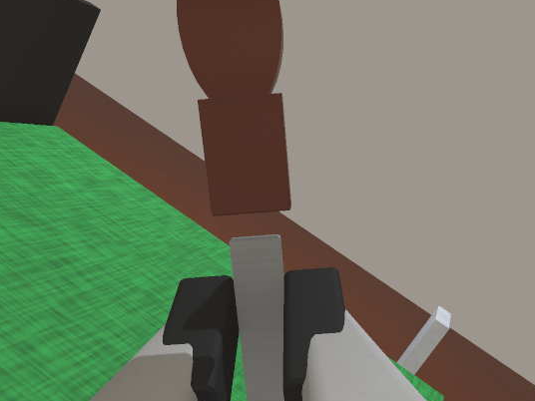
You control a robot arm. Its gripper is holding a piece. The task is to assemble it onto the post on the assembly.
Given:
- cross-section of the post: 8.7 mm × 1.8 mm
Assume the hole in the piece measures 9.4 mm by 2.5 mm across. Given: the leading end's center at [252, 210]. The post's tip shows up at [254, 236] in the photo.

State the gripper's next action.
It's lined up and straight, so slide it straight on.
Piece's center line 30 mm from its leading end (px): [232, 15]
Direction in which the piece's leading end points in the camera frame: [0.08, 0.96, 0.28]
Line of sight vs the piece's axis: 81°
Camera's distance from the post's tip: 9.7 cm
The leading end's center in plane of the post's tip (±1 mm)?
No
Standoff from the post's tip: 4.5 mm
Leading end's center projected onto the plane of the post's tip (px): [255, 236]
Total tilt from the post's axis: 0°
